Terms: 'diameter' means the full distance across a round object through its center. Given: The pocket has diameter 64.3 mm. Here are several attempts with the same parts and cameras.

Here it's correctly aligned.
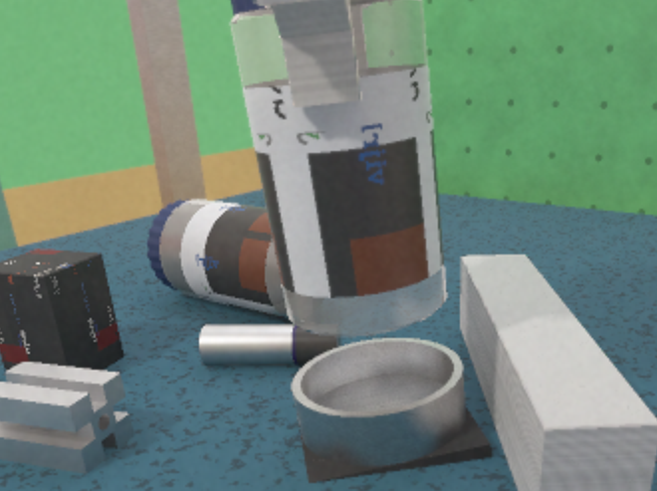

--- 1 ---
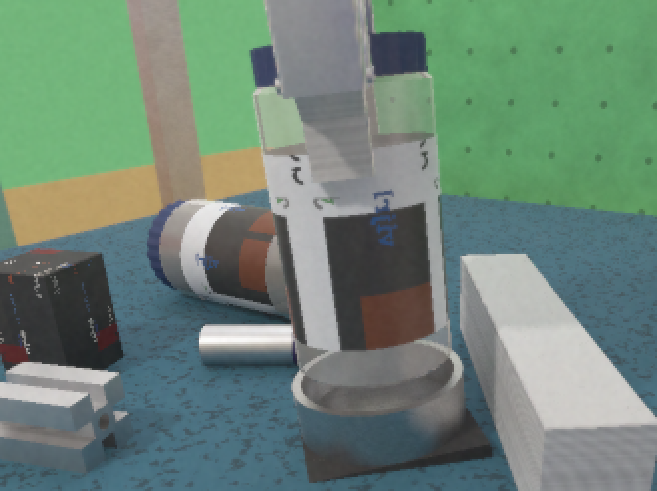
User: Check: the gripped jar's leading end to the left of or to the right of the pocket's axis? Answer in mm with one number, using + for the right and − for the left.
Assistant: 0.2

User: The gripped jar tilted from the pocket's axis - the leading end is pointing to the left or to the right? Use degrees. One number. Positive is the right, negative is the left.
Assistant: -1
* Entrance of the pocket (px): (377, 372)
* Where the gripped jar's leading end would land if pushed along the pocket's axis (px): (377, 372)
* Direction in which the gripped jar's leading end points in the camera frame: [0.09, 0.91, 0.41]
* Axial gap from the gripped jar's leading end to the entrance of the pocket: 7.1 mm

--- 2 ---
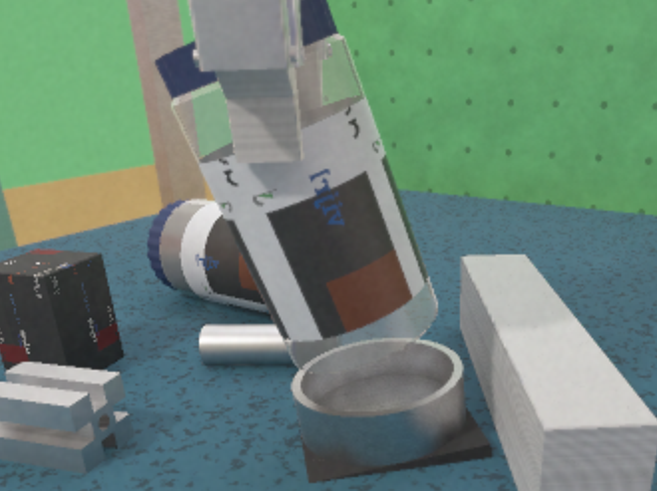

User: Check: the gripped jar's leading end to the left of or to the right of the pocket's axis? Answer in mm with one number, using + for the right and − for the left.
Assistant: -2.2

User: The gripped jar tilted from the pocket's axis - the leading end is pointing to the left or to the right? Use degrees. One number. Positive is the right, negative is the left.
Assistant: 13
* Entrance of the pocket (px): (377, 372)
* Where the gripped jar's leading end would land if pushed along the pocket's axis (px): (371, 371)
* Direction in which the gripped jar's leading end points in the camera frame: [0.33, 0.83, 0.45]
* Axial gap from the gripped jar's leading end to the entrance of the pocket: 17.4 mm

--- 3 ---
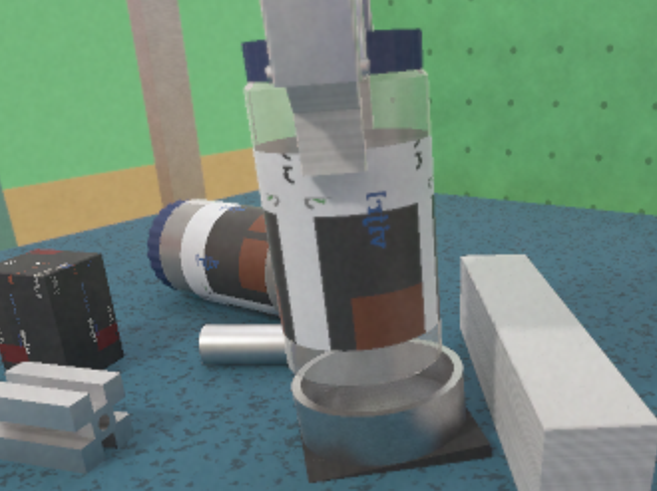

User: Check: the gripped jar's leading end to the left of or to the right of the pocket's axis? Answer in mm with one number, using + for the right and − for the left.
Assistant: -3.8

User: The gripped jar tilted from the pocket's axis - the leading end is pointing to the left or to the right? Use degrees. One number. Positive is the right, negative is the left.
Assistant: -2
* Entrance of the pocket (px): (377, 372)
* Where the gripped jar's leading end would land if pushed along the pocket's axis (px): (368, 374)
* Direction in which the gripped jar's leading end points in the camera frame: [0.07, 0.90, 0.44]
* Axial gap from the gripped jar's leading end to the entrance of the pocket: 9.0 mm

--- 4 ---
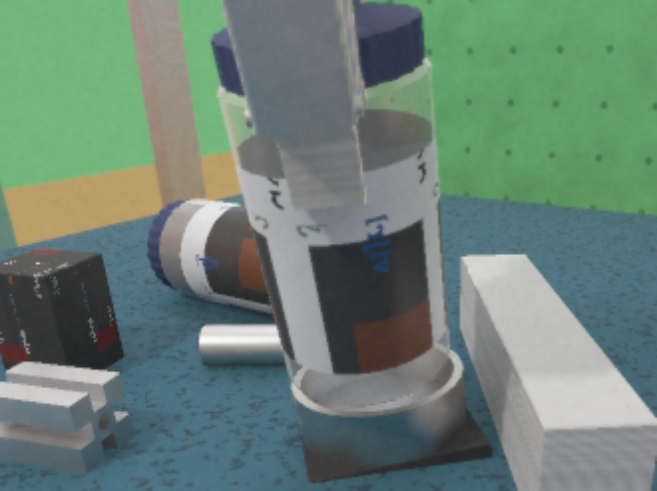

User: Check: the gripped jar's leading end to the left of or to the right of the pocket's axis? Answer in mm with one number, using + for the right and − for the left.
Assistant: -2.3
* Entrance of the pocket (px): (377, 372)
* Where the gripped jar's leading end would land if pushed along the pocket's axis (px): (373, 389)
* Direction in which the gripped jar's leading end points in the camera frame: [0.10, 0.79, 0.61]
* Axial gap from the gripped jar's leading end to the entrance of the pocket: 14.2 mm

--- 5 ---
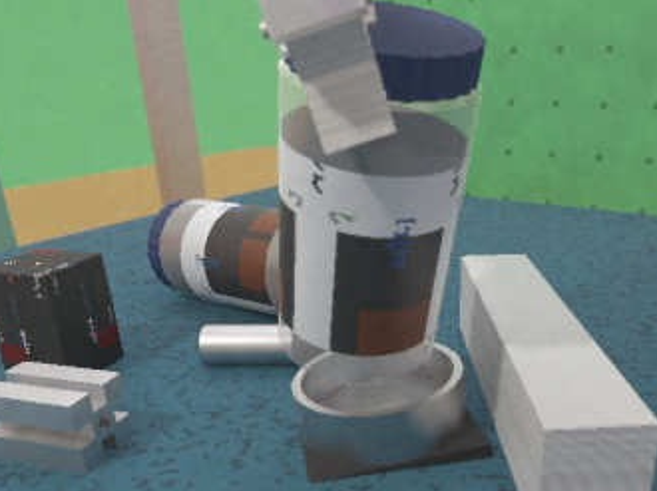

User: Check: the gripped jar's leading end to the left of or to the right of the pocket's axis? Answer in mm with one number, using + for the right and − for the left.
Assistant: -6.3

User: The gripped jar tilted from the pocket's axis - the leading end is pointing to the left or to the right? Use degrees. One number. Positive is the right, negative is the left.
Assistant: -11
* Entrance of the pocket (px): (377, 372)
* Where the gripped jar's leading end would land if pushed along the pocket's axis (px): (361, 372)
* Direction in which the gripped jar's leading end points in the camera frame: [-0.12, 0.75, 0.65]
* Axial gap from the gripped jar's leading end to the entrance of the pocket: 16.1 mm

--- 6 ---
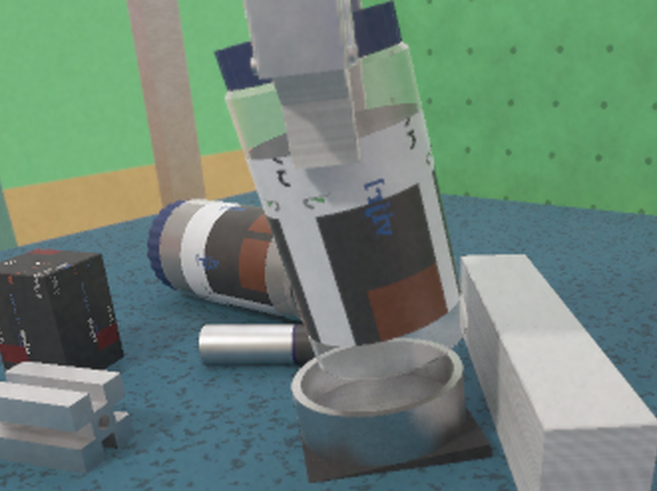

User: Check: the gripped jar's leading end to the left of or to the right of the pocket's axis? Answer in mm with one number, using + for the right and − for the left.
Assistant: 8.2

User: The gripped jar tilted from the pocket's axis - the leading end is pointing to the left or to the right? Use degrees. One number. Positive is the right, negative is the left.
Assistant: 8
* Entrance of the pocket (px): (377, 372)
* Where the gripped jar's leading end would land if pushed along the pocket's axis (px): (396, 371)
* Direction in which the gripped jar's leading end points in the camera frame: [0.24, 0.84, 0.48]
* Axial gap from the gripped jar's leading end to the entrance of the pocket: 13.9 mm

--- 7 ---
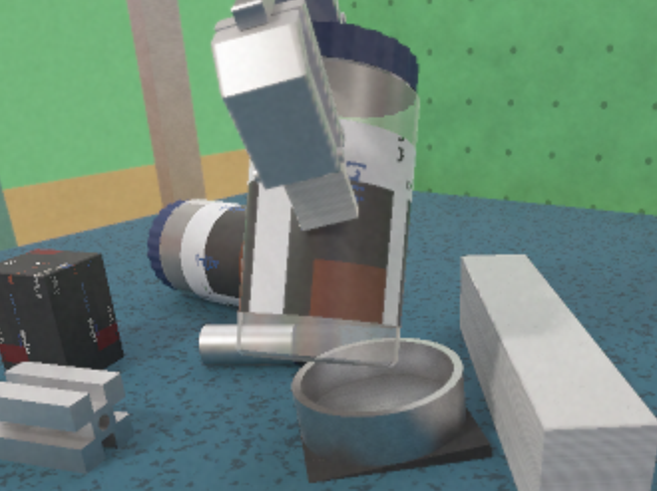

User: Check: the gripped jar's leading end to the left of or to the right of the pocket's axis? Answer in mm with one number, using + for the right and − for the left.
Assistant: -23.1

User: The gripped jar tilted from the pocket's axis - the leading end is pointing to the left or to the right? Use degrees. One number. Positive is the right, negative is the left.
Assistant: -14
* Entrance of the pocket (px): (377, 372)
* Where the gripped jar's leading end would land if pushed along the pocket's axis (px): (322, 390)
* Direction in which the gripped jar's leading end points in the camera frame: [-0.09, 1.00, 0.04]
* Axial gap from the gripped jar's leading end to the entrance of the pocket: 13.6 mm
